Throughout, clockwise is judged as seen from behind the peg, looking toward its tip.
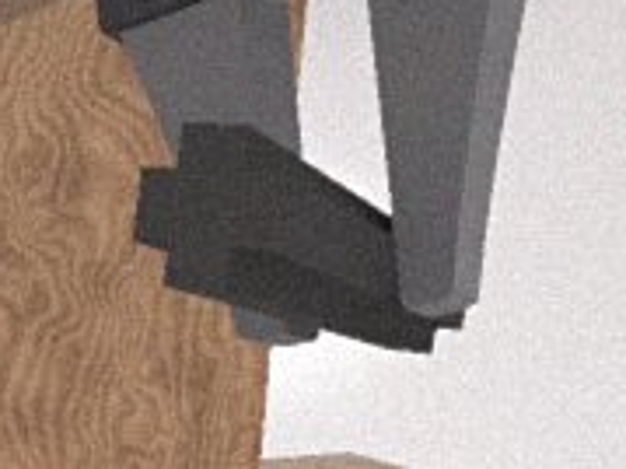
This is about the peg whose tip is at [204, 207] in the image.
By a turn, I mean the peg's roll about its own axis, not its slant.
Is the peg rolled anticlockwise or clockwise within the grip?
anticlockwise
